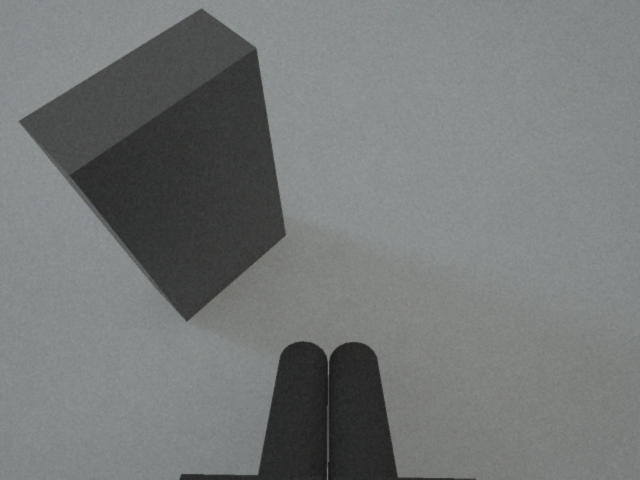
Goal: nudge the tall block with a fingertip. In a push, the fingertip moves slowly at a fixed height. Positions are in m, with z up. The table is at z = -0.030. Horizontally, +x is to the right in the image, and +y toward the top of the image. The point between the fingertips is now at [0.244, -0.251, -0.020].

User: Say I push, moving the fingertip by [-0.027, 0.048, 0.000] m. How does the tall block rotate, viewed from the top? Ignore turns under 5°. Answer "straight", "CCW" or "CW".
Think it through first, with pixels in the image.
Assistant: The push goes from [328, 374] to [237, 215].
In the image, it goes mostly up.
The center of mass is at [192, 195]. Projected to the push's height, it's at [215, 245].
The push's line passes right of the center of mass.
Pushing up, right of the center of mass, turns it counterclockwise.
Answer: CCW
